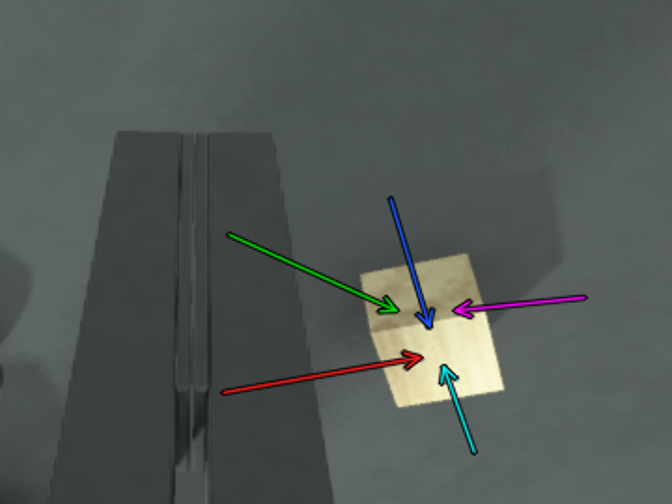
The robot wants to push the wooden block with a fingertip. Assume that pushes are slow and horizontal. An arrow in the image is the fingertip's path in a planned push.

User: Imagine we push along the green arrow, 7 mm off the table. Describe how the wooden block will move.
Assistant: It slides along with almost no turn.
